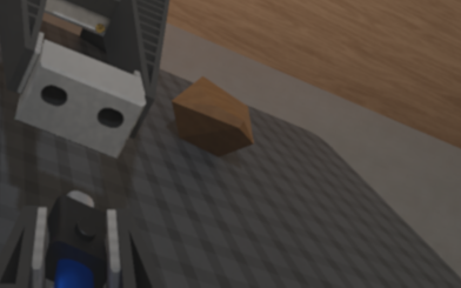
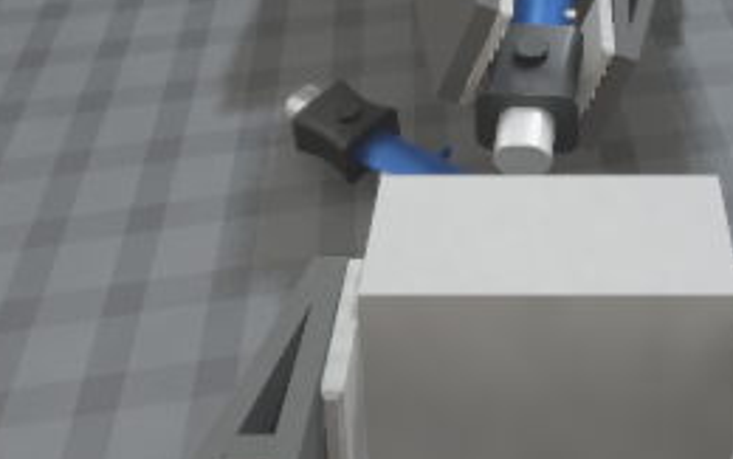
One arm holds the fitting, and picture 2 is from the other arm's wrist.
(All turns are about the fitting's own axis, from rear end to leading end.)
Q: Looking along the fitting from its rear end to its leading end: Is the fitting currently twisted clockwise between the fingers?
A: yes
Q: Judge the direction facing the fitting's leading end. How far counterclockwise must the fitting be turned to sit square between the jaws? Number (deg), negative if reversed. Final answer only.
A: -23
